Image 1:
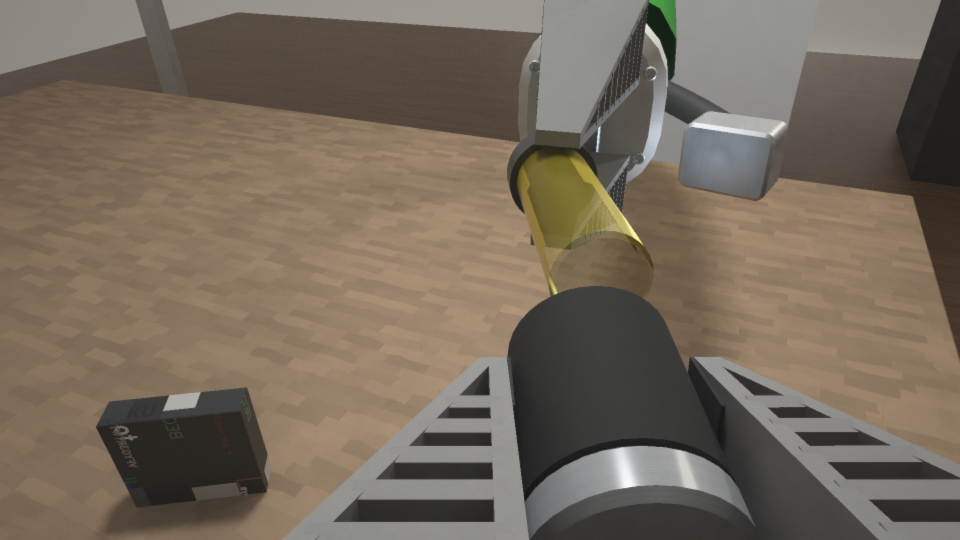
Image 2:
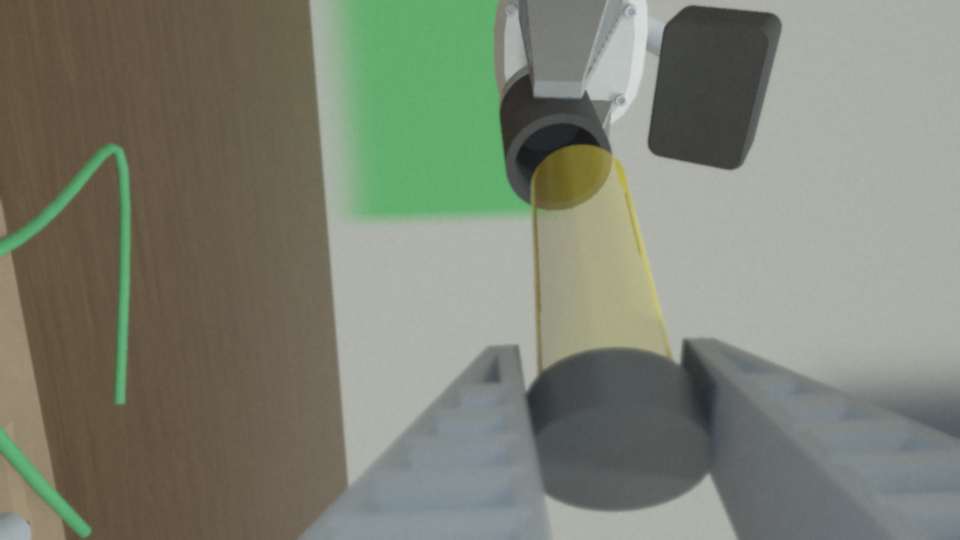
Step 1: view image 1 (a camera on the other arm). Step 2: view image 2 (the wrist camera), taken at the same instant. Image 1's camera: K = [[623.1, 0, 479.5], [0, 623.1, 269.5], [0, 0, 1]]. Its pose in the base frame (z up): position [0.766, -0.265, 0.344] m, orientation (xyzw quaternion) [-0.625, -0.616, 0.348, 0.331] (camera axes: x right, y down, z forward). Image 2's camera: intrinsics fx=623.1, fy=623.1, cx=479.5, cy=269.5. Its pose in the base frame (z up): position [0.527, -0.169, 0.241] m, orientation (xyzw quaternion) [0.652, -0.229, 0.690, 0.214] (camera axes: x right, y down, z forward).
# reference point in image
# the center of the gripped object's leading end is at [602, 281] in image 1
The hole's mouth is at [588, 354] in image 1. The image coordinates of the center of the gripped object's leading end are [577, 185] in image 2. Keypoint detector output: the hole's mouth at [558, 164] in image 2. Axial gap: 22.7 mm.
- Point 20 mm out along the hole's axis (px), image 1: [574, 294]
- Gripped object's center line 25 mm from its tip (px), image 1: [579, 234]
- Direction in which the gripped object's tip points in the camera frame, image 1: [0.05, 0.45, -0.89]
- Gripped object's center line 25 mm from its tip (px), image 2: [587, 249]
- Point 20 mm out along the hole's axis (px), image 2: [568, 201]
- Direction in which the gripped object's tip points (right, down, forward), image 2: [0.04, -0.64, 0.77]
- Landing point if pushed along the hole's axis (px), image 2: [565, 143]
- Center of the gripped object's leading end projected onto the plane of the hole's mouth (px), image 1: [623, 348]

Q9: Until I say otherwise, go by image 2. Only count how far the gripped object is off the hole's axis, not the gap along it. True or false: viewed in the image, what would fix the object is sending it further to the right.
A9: False

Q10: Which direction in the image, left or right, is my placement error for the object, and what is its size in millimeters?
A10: Right, 3.2 mm

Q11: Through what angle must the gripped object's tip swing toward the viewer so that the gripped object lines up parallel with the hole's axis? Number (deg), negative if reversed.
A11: -2

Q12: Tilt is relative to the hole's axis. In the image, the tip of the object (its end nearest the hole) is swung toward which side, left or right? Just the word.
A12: right

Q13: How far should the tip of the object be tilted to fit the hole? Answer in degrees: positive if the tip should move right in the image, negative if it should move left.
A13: -5°

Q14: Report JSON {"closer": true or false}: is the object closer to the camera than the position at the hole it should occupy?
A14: {"closer": true}

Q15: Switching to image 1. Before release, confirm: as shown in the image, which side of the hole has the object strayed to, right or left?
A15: Right

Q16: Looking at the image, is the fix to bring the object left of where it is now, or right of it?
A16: The fix is to bring it left.
